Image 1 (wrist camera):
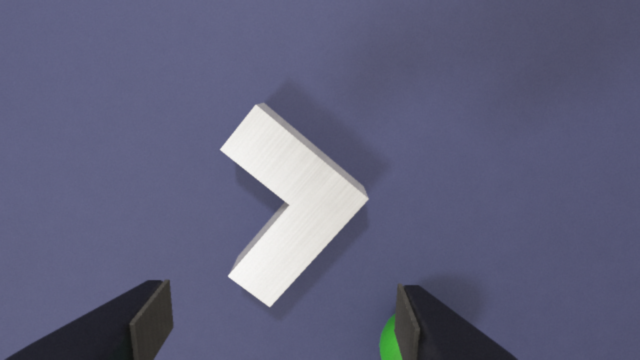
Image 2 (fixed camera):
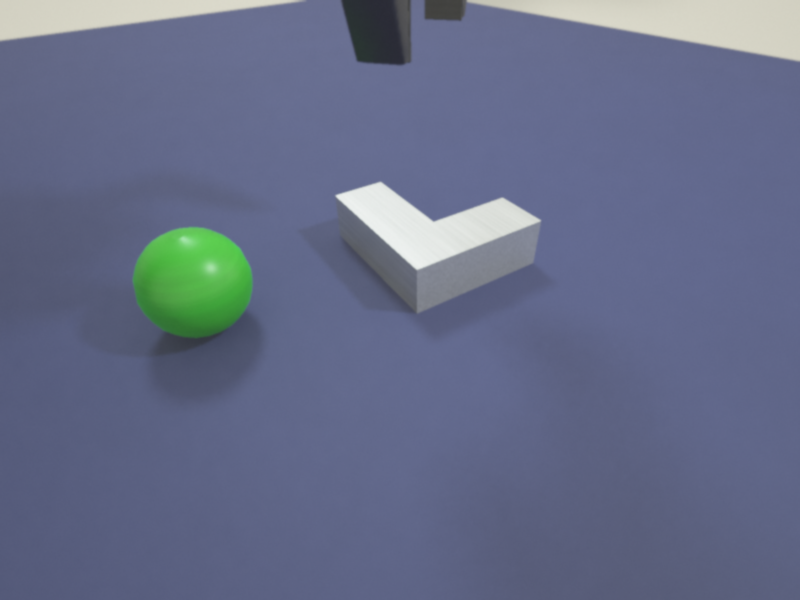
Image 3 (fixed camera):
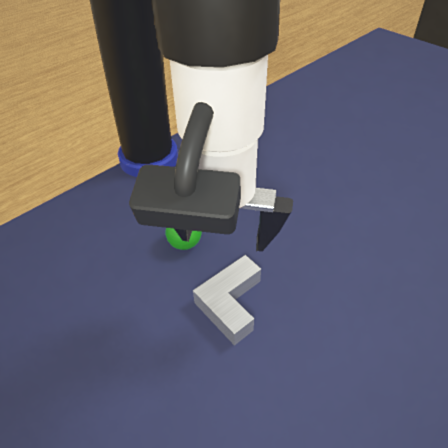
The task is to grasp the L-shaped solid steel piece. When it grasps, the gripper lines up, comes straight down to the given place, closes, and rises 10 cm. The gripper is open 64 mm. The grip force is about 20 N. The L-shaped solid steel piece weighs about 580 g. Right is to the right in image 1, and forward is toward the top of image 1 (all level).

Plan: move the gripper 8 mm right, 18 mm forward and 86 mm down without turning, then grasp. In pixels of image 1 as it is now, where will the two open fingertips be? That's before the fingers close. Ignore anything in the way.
(251, 174) and (381, 176)

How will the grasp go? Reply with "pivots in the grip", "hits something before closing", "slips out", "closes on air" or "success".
hits something before closing
